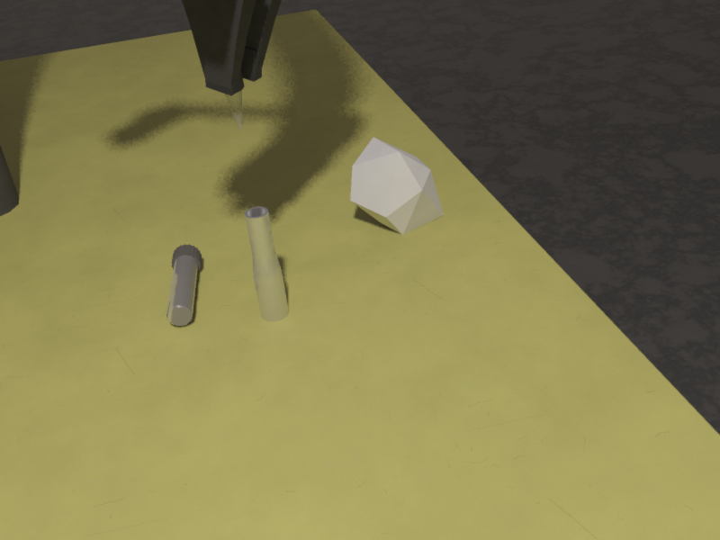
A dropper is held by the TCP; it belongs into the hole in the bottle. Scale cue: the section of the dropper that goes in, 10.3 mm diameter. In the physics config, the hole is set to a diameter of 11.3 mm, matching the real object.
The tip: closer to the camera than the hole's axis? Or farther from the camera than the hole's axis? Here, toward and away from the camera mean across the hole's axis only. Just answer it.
Farther
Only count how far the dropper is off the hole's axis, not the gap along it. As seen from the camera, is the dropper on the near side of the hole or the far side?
far
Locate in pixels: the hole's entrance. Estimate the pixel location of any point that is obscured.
[256, 212]
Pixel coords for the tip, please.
[240, 129]
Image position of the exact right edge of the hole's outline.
[265, 210]
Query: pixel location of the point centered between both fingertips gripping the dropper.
[234, 82]
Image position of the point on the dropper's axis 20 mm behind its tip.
[234, 97]
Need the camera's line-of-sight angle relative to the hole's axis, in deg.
61.8°
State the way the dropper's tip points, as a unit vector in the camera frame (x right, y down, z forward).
[0.09, 0.81, 0.57]
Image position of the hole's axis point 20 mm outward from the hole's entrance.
[251, 183]
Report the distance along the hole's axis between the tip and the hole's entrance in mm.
54 mm
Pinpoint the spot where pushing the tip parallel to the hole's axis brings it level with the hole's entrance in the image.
[255, 210]
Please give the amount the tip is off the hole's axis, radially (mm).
2 mm
